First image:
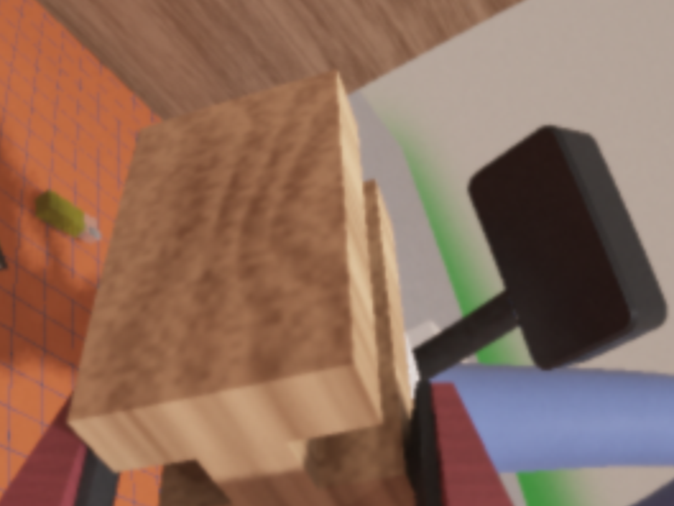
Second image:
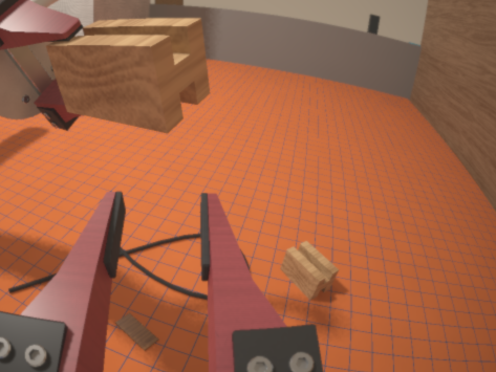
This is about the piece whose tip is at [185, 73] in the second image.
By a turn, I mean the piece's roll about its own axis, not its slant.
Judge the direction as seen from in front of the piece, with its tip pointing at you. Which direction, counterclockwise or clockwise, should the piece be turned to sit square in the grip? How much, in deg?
Counterclockwise, 18°
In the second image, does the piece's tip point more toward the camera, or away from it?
Toward
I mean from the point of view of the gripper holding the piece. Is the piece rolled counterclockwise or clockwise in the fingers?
Counterclockwise
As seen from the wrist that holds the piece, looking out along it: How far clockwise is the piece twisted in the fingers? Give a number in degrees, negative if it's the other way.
-18
